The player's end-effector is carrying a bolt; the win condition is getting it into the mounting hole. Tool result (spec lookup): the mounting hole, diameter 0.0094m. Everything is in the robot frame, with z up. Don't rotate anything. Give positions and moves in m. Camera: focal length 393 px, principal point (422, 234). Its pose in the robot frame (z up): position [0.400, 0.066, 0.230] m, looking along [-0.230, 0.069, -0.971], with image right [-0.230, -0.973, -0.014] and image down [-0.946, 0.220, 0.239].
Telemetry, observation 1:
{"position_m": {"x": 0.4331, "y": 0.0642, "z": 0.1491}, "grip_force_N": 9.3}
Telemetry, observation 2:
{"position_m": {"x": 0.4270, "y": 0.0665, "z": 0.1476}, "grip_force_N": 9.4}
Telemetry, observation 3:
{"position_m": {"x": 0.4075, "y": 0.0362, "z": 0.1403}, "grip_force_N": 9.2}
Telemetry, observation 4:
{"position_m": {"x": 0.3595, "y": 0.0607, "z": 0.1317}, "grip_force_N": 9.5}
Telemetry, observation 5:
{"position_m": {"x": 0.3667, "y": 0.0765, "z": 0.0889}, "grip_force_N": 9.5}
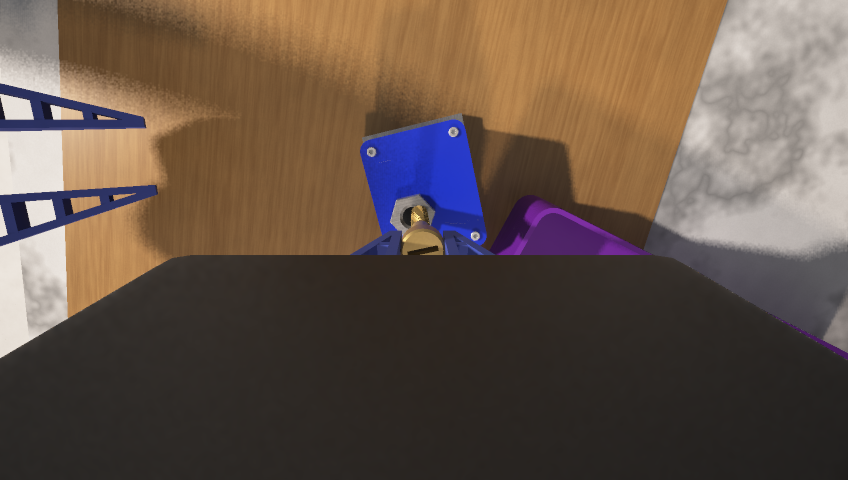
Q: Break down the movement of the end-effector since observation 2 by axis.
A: {"x": -0.0603, "y": 0.0100, "z": -0.0587}

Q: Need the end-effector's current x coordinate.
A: 0.3667

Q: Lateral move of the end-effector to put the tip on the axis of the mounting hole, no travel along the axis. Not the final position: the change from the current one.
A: {"x": -0.0012, "y": 0.0035, "z": 0.0000}
